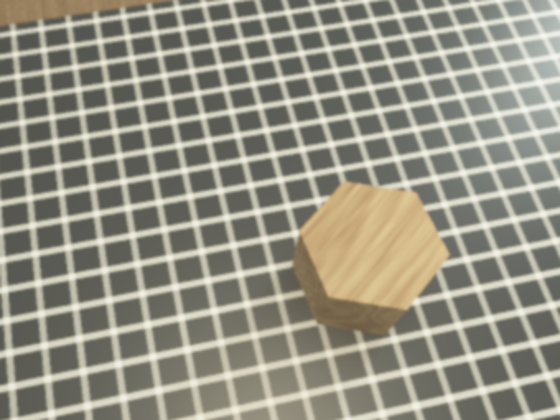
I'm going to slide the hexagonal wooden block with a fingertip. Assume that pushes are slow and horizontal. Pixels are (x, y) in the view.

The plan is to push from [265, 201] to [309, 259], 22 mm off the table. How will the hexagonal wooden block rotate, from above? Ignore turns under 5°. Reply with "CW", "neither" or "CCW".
CCW
